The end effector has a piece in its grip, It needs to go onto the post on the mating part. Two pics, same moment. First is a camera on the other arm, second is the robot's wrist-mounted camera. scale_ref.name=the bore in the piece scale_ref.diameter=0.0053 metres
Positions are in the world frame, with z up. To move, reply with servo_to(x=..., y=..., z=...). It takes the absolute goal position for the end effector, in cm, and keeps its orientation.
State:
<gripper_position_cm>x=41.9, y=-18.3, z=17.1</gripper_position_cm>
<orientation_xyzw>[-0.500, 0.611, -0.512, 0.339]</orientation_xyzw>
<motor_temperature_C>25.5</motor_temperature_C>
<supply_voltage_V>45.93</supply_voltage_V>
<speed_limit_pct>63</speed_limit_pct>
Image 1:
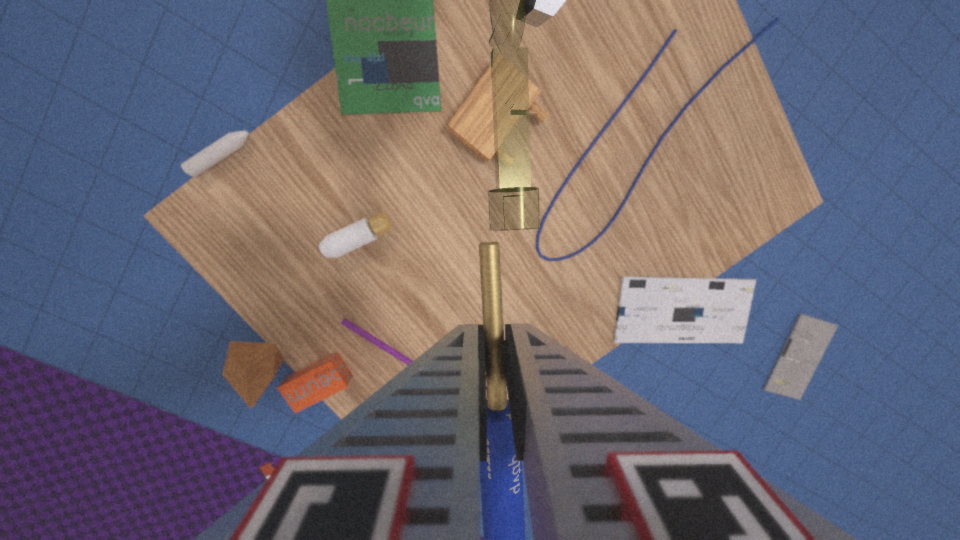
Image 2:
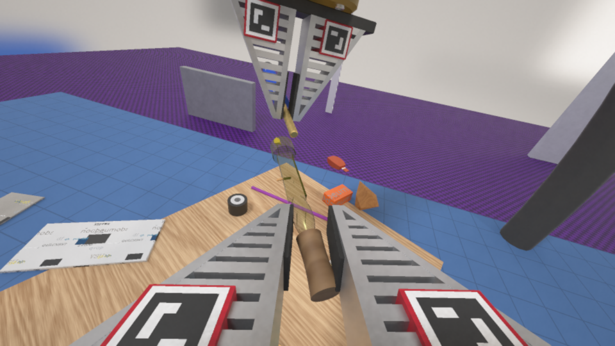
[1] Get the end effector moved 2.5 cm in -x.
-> servo_to(x=39.4, y=-18.3, z=17.1)
